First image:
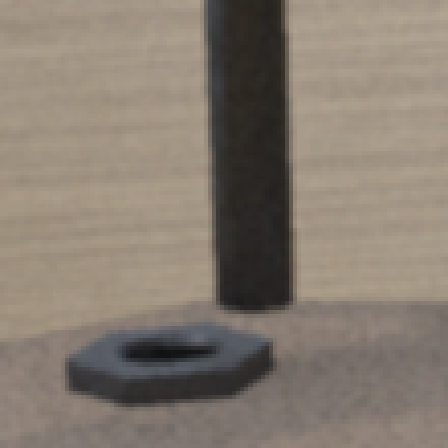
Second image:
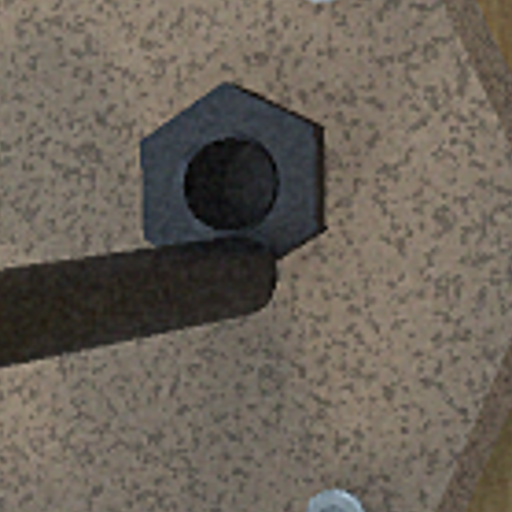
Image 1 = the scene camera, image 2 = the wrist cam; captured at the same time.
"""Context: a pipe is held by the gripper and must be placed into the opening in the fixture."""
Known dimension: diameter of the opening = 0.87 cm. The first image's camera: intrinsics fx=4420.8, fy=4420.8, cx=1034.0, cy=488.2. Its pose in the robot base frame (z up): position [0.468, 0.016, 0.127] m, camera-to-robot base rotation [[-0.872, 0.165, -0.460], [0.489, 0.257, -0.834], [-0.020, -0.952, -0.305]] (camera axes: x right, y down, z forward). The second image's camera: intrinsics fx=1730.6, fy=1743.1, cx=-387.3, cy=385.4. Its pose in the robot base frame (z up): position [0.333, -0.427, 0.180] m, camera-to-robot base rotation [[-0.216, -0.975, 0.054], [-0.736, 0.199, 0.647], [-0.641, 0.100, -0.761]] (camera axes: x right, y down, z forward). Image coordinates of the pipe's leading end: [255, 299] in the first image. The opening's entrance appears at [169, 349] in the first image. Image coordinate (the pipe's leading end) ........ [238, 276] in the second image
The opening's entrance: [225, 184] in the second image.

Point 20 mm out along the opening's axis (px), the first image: [151, 138]
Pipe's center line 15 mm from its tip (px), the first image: [250, 146]
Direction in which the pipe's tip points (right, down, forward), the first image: [-0.04, 0.92, 0.39]
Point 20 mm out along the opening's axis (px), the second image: [138, 187]
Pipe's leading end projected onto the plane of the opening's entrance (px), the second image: [251, 274]
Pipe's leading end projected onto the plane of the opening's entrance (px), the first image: [258, 334]
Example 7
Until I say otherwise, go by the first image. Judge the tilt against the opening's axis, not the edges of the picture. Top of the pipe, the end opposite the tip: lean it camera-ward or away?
Away
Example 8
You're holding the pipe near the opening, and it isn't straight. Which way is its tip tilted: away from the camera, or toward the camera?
away
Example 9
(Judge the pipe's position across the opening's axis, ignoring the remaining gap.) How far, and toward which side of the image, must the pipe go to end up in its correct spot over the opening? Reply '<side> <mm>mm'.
left 8.2mm
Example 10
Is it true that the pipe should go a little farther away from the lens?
No
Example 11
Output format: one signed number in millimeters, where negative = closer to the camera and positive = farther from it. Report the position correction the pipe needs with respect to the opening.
-3.1
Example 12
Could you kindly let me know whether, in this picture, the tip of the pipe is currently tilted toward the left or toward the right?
The tip is tilted toward the left.
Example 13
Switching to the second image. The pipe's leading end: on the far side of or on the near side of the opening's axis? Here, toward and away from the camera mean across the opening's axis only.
Near side
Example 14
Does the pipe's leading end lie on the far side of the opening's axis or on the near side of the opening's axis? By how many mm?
1.9 mm to the near side
